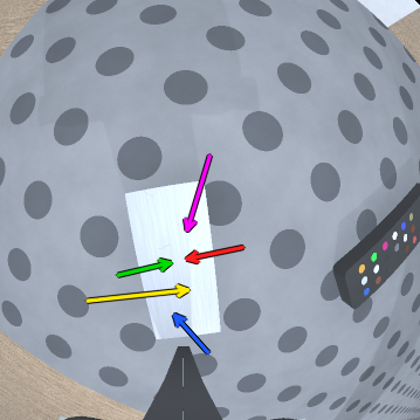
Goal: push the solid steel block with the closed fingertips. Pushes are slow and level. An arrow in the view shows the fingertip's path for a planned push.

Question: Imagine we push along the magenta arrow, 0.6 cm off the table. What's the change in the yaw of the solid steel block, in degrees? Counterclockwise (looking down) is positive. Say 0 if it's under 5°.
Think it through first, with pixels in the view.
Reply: The push goes from (209, 156) to (187, 229).
In the view, it goes mostly down.
The center of mass is at (177, 263).
The push's line passes through the center of mass.
Pushing down, through the center of mass, slides it with almost no turn.
Answer: 0
